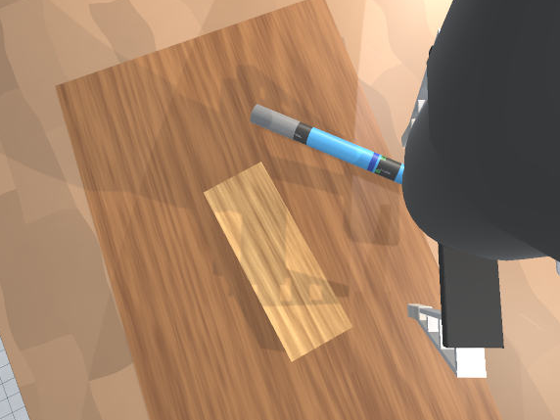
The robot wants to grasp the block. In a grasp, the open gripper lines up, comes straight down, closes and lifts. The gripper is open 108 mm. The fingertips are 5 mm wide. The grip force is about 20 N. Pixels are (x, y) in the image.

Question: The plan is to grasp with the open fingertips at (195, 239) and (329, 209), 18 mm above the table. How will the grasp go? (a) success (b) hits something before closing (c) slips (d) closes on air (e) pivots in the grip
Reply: a
